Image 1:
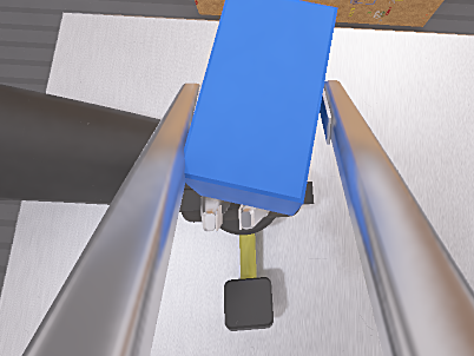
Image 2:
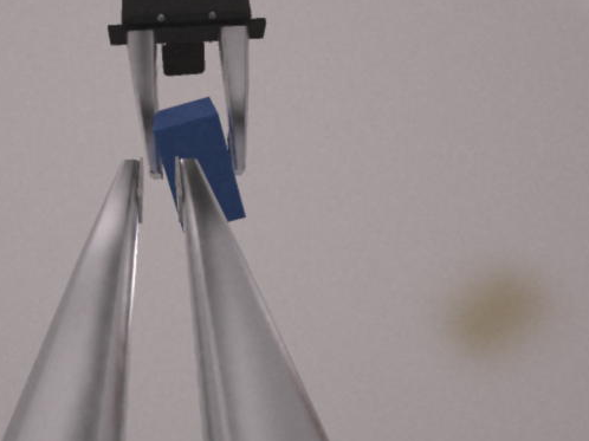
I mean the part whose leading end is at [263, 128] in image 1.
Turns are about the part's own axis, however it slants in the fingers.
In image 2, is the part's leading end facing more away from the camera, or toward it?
Toward
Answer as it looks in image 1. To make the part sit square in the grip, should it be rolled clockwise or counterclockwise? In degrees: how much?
13° counterclockwise
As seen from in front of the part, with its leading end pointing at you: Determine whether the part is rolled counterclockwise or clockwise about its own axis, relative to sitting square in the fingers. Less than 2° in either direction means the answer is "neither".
Counterclockwise
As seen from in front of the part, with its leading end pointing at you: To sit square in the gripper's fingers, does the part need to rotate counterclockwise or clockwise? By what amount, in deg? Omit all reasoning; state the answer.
13° clockwise
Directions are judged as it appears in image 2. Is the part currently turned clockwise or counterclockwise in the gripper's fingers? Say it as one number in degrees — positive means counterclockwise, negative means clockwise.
13
